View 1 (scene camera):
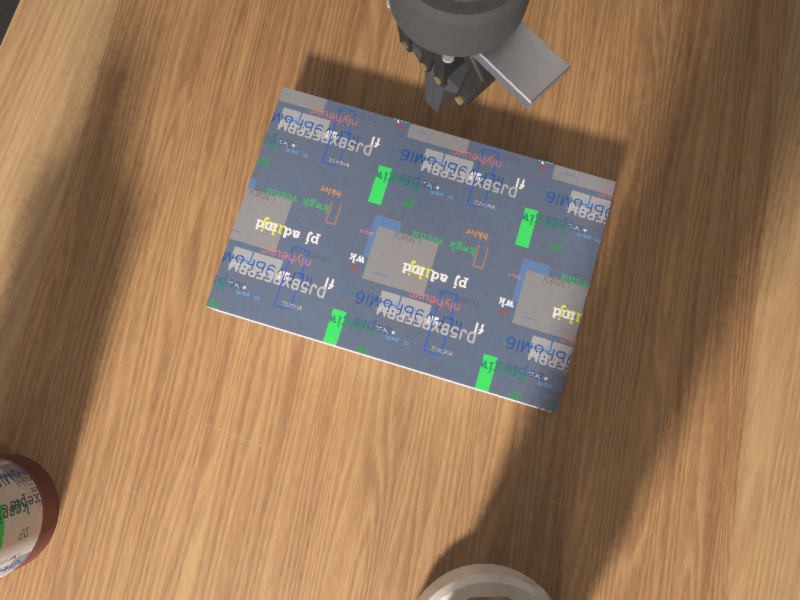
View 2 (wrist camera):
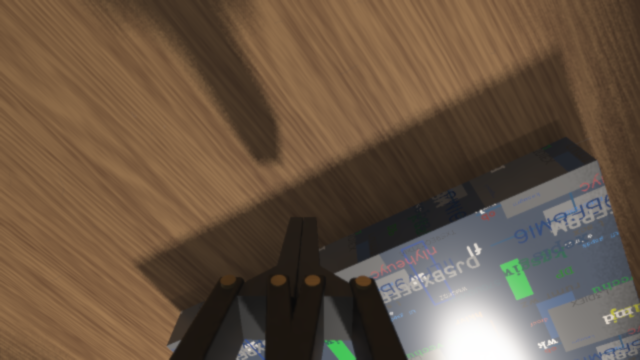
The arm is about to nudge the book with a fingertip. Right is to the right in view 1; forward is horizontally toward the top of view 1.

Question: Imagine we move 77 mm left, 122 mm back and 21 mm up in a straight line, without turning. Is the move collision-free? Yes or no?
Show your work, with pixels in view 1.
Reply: Path of the gripper's tip: (442, 95) to (295, 303)
Height above the table: 20 mm to 41 mm
Nothing is in the way.
Answer: Yes
